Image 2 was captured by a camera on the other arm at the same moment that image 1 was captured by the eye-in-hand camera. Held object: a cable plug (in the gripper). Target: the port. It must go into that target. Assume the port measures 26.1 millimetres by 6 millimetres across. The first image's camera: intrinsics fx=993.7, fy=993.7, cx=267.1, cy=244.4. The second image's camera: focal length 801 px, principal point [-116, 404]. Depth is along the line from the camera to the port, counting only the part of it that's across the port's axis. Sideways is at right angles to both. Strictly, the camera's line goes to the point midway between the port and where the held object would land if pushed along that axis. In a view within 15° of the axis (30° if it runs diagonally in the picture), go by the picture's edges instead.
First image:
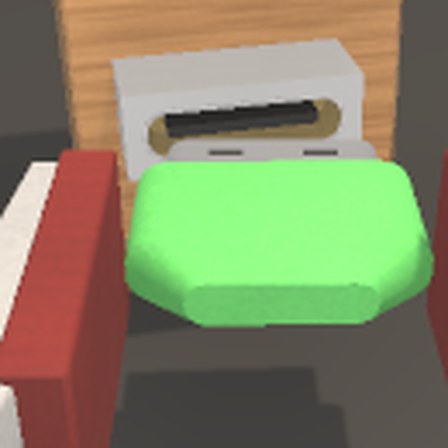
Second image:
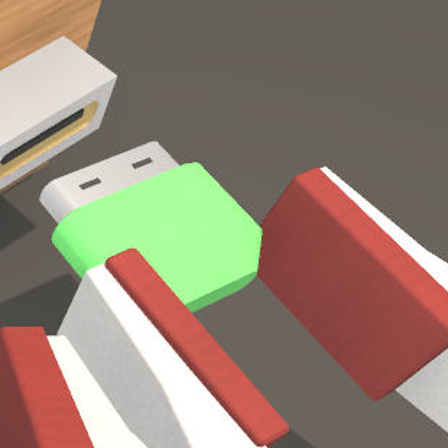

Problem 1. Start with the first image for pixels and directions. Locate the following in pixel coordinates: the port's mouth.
[245, 127]
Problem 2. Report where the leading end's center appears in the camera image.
[271, 158]
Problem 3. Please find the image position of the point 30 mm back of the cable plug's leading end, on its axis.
[281, 301]
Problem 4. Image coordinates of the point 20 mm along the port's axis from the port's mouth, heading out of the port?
[278, 198]
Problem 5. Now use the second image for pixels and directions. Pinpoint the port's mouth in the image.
[47, 139]
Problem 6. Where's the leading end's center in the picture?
[99, 170]
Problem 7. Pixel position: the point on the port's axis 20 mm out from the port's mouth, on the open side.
[129, 206]
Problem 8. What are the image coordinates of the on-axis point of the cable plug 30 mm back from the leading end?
[208, 295]
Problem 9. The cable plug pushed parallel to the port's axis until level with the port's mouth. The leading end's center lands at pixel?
[53, 133]
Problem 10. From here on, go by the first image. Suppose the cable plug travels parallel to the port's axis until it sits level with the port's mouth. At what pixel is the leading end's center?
[253, 121]
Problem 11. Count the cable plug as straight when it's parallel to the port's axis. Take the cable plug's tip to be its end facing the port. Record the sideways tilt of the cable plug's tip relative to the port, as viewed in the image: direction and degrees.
Right, 10°
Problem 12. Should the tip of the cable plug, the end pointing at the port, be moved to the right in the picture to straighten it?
No
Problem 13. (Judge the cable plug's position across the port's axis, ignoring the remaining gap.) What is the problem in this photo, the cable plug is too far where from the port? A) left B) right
B
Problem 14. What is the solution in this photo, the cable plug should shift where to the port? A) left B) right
A
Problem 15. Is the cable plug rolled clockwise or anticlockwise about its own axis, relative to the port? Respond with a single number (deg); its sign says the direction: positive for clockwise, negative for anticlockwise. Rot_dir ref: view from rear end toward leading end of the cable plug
1
